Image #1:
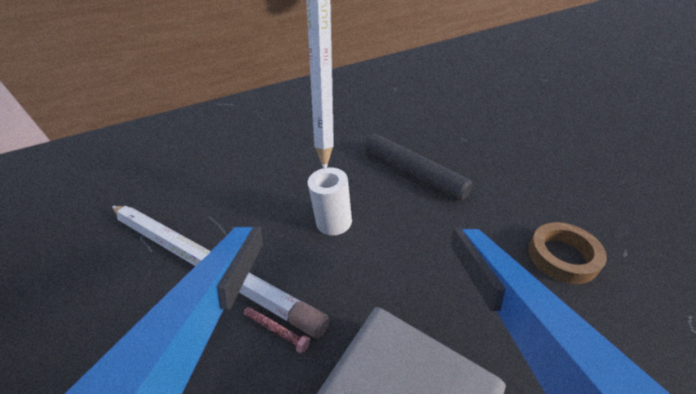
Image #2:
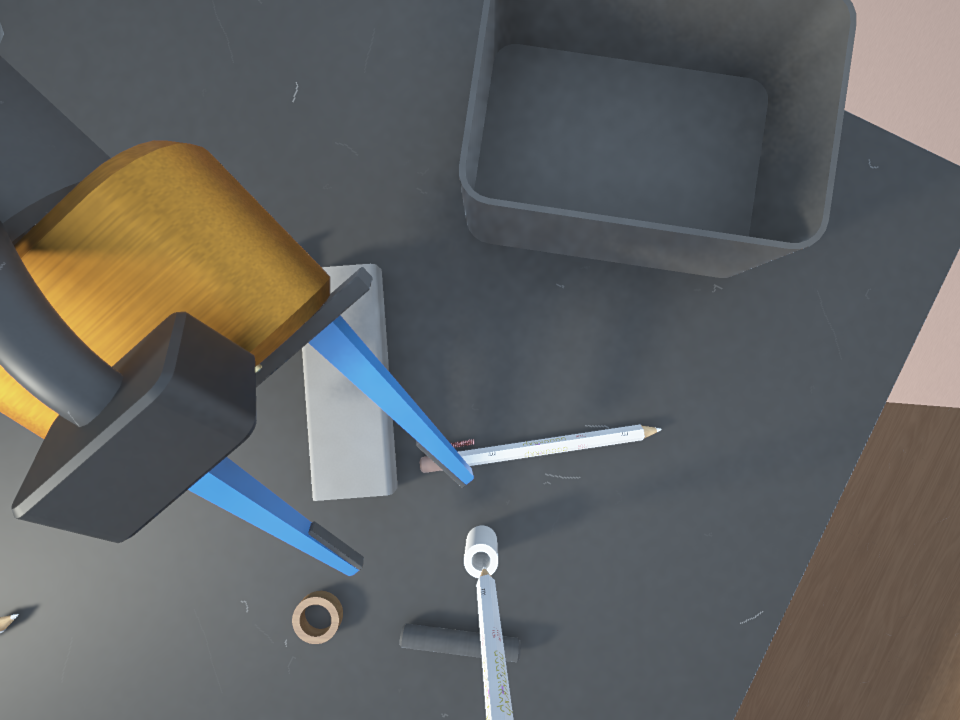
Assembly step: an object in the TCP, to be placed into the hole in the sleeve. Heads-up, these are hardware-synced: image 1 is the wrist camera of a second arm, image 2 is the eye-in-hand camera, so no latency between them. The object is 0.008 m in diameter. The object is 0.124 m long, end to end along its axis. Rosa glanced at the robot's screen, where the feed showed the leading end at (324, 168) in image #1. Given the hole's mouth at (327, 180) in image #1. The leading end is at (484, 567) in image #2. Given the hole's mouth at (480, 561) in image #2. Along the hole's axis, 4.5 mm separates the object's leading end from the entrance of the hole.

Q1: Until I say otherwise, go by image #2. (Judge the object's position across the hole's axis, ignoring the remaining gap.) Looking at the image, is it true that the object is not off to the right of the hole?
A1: No
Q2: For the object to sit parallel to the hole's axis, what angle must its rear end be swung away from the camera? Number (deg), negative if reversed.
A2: -12
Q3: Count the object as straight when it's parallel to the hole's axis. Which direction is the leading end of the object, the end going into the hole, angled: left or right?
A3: left
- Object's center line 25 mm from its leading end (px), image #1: (322, 104)
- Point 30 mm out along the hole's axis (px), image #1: (317, 112)
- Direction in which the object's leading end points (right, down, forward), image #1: [0.00, 0.85, 0.52]
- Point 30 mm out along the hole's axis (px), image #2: (479, 594)
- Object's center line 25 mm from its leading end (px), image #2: (488, 608)
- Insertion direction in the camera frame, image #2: [0.00, 0.01, 1.00]
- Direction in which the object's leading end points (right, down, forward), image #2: [-0.08, -0.20, 0.98]
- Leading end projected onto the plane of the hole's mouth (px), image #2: (484, 562)
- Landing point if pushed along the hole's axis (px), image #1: (326, 177)
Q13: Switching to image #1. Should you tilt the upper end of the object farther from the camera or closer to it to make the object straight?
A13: closer
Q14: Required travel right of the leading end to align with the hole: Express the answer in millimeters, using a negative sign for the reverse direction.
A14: 0.4
